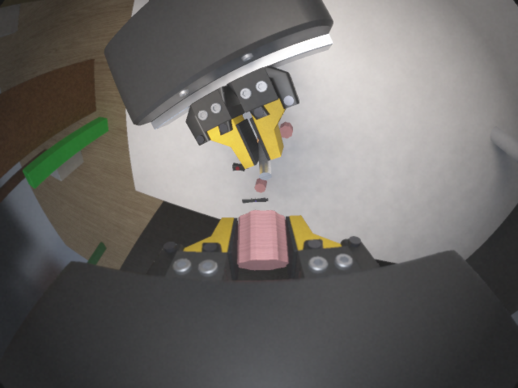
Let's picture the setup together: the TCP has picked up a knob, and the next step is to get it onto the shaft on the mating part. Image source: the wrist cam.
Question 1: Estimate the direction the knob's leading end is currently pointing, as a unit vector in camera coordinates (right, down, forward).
[-0.02, -0.84, 0.54]
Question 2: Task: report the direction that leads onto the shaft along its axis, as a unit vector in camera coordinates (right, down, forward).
[-0.02, -0.84, 0.54]
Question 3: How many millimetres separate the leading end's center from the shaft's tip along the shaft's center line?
23.8 mm
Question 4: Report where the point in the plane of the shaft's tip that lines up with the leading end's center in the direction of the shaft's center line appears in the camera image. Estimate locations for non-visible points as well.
[260, 179]
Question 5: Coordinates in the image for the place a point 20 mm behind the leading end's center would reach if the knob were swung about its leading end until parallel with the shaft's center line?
[262, 262]
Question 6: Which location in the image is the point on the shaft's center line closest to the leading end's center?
[267, 217]
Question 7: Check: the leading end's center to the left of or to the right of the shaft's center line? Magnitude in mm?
Left, 2.7 mm
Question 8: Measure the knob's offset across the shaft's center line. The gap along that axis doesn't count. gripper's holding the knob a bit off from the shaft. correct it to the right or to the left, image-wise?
to the right
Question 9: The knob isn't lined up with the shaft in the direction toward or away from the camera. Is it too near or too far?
Too far
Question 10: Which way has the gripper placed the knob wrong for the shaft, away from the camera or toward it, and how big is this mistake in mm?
Away from the camera, 2.3 mm.
